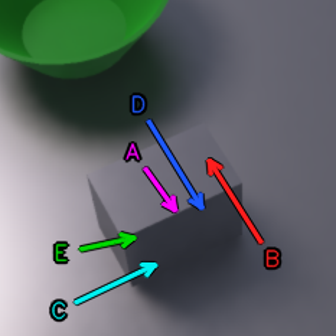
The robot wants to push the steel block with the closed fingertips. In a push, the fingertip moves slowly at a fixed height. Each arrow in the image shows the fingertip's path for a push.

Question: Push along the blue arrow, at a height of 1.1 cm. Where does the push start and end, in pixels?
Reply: From (148, 121) to (201, 207)

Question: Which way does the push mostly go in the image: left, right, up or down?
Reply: down

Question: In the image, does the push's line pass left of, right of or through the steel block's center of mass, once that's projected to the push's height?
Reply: Right of it

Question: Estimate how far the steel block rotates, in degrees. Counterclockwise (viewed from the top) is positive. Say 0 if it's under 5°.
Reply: -36
